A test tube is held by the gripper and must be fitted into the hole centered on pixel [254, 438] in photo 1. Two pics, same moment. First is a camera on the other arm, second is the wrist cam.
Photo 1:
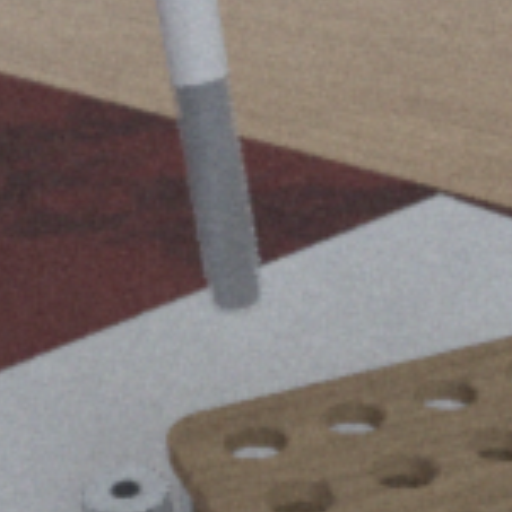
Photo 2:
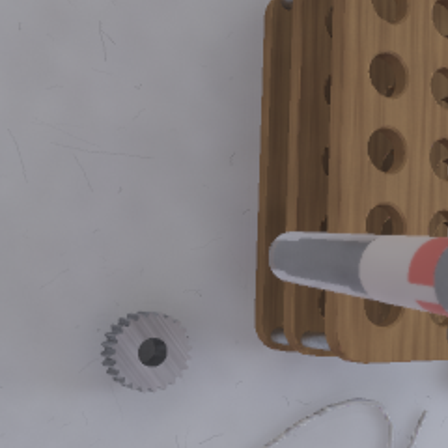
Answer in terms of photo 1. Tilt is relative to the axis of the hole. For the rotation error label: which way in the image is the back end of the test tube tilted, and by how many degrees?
Left, 7°
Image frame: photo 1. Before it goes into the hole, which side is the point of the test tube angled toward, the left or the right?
It's angled toward the right.
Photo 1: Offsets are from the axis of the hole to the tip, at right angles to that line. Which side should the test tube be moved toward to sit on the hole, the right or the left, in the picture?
right
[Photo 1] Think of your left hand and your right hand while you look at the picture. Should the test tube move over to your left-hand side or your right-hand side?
It should move over to the right-hand side.
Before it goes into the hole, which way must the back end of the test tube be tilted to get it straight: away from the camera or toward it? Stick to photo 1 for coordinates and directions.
The back end must be tilted 4° toward the camera.
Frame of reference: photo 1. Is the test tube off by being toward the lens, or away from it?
Away from the lens, 37.7 mm.
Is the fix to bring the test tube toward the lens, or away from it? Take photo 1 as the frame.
Toward the lens, 37.7 mm.
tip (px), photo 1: (238, 305)
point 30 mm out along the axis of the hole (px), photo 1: (249, 309)
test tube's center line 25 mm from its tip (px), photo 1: (220, 200)
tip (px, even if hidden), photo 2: (291, 256)
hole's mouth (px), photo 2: (384, 303)
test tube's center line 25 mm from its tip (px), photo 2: (331, 261)
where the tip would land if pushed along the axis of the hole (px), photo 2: (269, 258)
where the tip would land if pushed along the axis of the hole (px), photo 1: (240, 352)
